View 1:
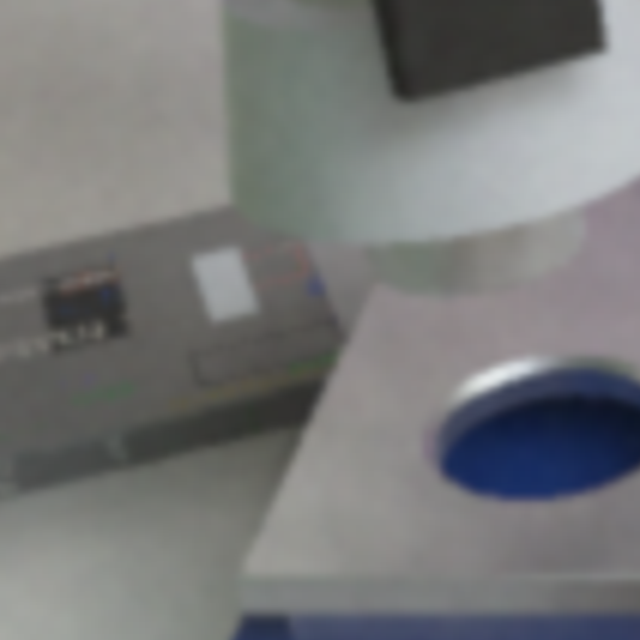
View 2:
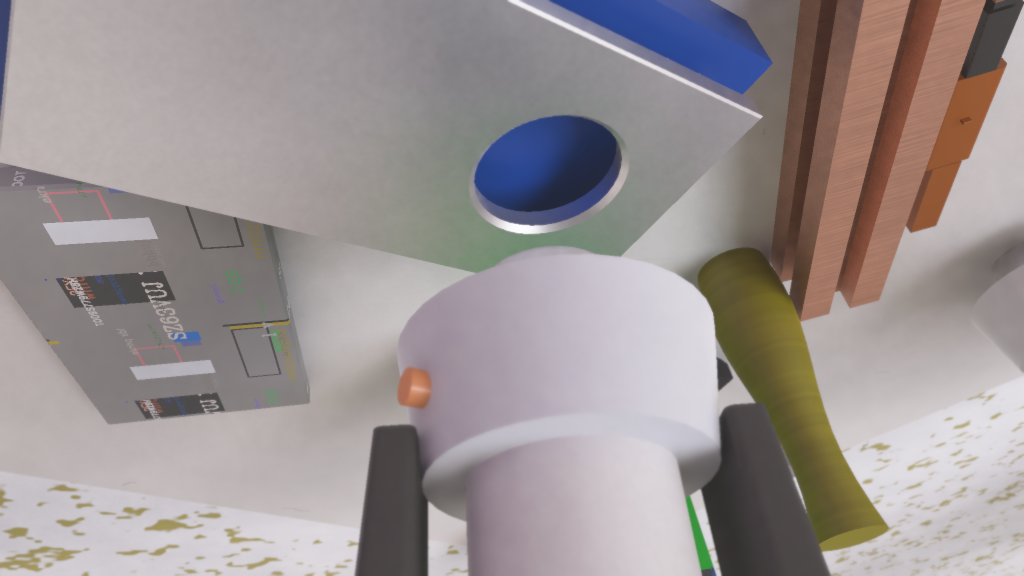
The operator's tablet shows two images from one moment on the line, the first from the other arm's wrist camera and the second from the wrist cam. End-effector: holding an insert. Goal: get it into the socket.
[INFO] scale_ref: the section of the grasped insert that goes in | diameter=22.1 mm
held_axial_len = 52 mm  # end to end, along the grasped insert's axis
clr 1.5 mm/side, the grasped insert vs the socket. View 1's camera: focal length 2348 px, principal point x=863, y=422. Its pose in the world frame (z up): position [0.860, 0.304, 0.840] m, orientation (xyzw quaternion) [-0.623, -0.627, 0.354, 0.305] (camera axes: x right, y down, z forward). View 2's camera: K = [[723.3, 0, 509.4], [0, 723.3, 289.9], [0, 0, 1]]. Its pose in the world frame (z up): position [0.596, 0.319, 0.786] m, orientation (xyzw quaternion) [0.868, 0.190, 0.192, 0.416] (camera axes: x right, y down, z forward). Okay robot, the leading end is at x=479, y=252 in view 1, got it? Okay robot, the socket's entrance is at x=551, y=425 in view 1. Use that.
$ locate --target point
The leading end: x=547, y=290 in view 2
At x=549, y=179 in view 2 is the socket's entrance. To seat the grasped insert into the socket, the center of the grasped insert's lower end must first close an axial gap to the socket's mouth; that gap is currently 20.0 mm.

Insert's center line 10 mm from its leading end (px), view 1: x=461, y=160
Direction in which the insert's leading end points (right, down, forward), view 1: [0.10, 0.87, 0.48]
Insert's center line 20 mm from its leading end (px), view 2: x=562, y=407
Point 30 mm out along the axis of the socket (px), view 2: x=593, y=328
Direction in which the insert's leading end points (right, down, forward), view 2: [-0.07, -0.80, 0.59]
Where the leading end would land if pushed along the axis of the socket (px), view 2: x=523, y=196
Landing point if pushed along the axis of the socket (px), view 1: x=507, y=414

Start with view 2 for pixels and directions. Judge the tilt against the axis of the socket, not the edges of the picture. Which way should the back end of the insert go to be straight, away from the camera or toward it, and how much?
Away from the camera, 1.7 degrees.

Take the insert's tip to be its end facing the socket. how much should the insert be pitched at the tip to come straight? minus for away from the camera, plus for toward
+1.7°

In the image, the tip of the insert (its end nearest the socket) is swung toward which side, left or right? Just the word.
right

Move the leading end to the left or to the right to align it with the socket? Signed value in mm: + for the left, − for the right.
-5.0

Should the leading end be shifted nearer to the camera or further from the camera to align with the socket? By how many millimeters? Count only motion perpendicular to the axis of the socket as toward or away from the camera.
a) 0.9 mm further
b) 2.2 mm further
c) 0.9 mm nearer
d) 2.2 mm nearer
d

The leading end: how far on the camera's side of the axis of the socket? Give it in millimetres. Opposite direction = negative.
-2.2

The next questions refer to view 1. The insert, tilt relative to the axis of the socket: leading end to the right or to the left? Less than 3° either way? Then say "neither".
neither

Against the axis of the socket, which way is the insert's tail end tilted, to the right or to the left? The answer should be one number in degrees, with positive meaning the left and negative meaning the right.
+1.3
